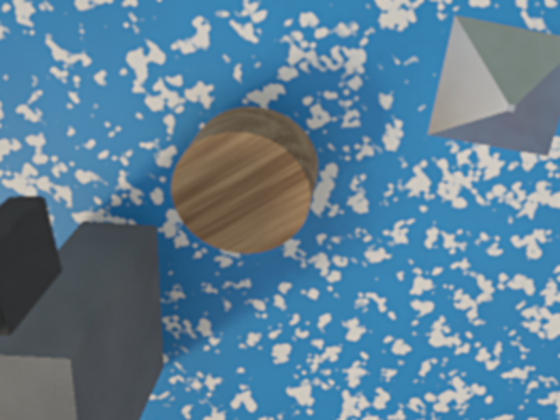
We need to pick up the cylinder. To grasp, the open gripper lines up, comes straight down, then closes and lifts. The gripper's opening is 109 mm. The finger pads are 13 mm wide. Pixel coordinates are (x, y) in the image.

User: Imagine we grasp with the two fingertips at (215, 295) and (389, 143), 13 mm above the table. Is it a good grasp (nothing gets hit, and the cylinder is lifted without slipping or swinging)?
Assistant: No
